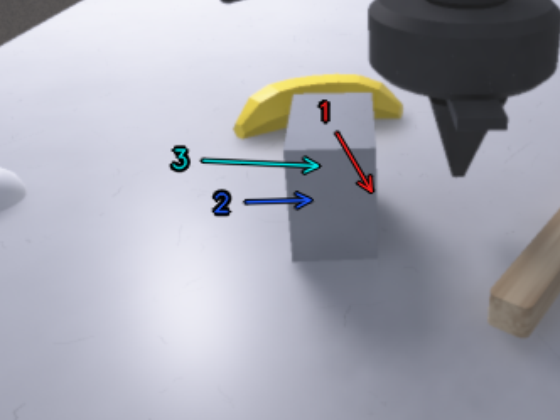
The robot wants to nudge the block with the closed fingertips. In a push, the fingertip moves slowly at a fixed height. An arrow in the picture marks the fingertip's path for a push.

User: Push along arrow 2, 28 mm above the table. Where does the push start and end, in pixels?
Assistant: From [246, 202] to [310, 200]

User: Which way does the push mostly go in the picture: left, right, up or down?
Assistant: right

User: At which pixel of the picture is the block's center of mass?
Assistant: [333, 173]

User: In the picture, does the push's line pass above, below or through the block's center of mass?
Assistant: Below it

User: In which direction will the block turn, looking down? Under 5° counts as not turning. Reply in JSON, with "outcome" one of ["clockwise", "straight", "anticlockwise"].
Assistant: {"outcome": "anticlockwise"}
